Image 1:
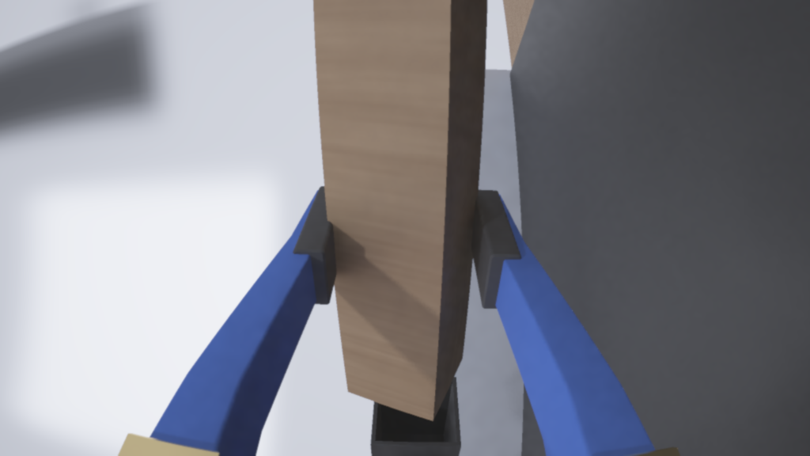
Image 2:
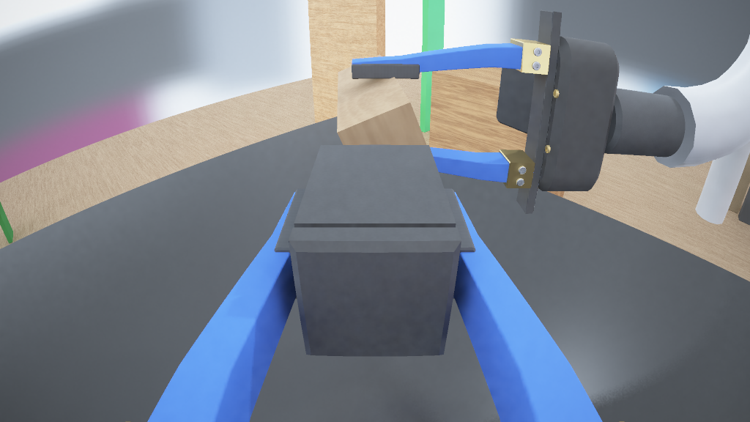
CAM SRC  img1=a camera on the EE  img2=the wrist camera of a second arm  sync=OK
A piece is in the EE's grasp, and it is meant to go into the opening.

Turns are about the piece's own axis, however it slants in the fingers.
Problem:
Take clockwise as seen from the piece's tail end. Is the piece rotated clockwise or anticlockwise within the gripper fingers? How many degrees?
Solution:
Clockwise, 22°

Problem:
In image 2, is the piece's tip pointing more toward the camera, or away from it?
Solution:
Toward

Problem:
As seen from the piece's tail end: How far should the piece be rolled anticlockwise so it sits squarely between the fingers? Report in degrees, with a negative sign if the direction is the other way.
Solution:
22

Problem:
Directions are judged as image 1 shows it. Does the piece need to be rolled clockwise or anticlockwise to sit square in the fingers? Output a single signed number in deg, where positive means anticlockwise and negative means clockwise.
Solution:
22
